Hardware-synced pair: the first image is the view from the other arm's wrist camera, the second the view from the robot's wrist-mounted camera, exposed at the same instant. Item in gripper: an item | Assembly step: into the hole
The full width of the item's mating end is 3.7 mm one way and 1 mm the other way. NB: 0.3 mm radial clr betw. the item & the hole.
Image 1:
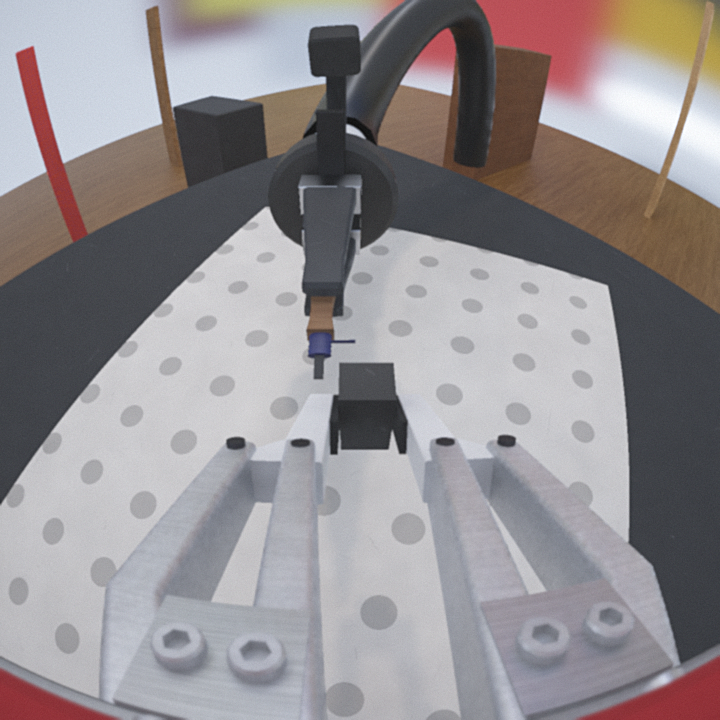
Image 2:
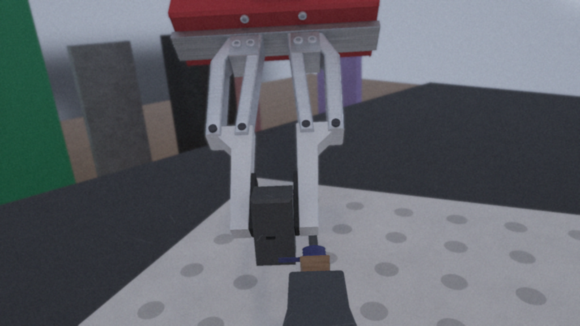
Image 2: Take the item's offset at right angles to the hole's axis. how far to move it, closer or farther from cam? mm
farther, 4 mm

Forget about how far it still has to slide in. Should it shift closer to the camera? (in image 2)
No

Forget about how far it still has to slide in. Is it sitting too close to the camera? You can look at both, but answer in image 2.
Yes

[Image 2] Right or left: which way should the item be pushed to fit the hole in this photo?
It should be pushed to the left.
